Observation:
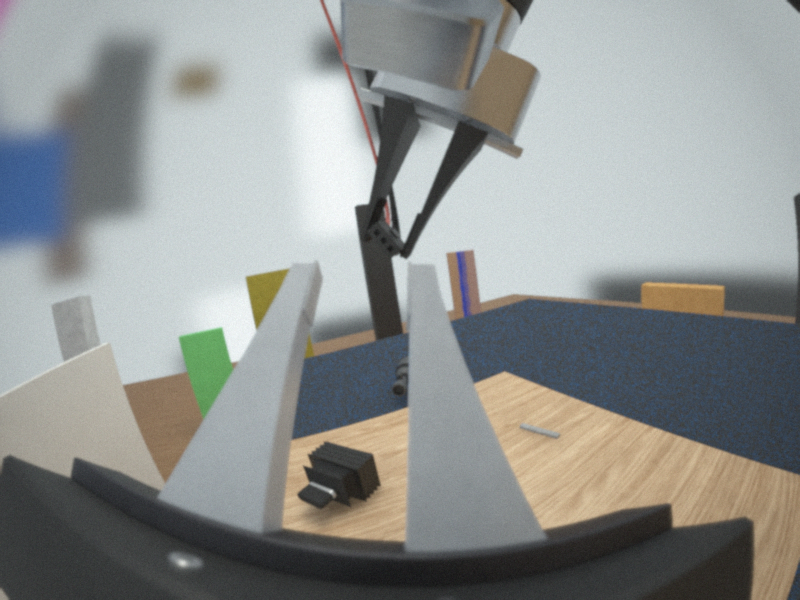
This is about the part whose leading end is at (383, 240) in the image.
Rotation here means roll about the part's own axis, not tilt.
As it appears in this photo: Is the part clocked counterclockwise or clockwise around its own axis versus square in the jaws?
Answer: Clockwise
